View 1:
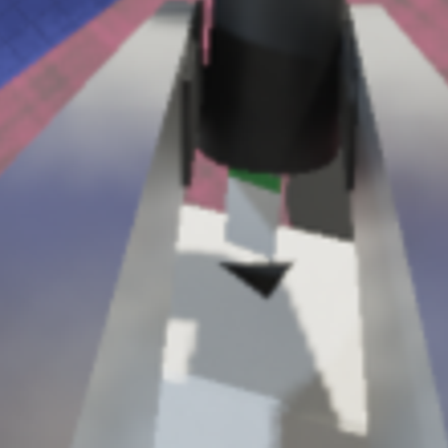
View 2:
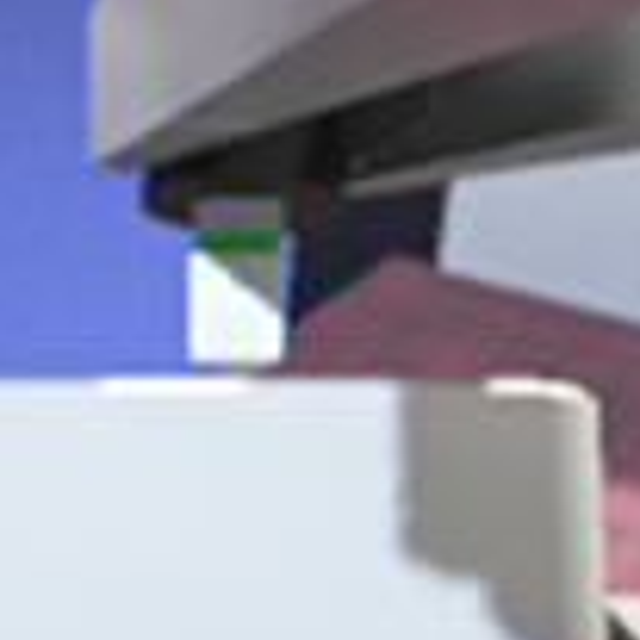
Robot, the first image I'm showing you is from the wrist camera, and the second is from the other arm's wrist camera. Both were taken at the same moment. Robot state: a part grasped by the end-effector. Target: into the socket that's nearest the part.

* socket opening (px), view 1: (260, 273)
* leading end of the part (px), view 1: (258, 244)
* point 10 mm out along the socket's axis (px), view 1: (264, 201)
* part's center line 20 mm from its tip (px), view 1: (270, 93)
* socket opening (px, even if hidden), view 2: (229, 438)
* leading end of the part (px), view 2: (237, 364)
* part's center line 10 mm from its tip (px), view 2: (240, 249)
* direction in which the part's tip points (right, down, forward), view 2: [-0.03, 0.98, -0.19]
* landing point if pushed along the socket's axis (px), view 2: (238, 432)
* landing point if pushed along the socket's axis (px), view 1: (256, 286)
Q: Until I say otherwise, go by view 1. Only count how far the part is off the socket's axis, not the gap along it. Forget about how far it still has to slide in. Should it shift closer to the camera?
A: No
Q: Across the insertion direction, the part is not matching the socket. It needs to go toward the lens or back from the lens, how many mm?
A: Back from the lens, 2.9 mm.
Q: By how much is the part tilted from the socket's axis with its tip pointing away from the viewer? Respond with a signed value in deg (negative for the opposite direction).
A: 0
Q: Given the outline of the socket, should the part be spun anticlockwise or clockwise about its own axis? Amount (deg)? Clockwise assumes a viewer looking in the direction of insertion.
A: Hard to tell from this view: probably between 44 degrees clockwise and 14 degrees clockwise. I'd look again from closer, or from another side.
